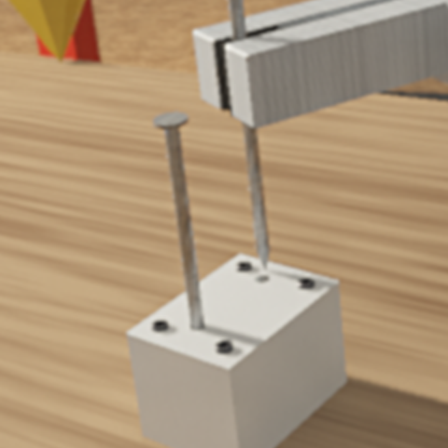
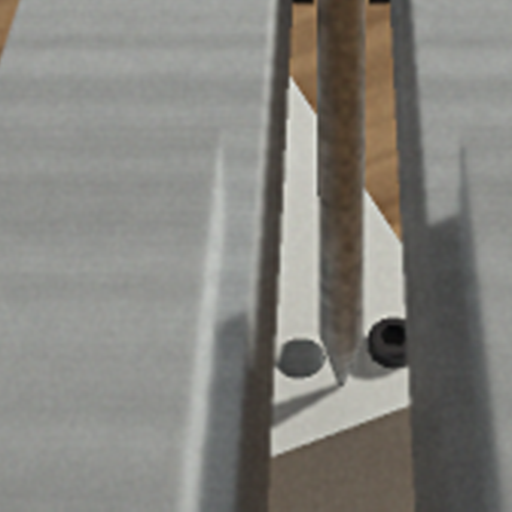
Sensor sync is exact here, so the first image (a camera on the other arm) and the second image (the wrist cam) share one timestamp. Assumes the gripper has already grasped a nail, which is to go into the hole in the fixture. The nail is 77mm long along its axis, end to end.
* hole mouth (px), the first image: (262, 278)
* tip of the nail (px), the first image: (265, 269)
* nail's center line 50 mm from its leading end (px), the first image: (243, 75)
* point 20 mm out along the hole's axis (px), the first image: (254, 203)
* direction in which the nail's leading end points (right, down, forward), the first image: [0.11, 0.93, 0.36]
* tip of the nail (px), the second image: (341, 383)
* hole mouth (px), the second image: (299, 358)
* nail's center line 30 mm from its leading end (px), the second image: (341, 58)
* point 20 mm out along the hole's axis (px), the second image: (294, 152)
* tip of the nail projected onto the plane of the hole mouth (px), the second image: (341, 385)
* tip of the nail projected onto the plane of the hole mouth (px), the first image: (265, 270)

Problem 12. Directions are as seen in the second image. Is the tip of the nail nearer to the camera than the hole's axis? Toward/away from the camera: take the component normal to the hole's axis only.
yes

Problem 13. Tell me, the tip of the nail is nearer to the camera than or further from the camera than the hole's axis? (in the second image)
nearer

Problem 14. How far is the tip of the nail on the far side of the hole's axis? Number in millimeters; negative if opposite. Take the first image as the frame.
4.1
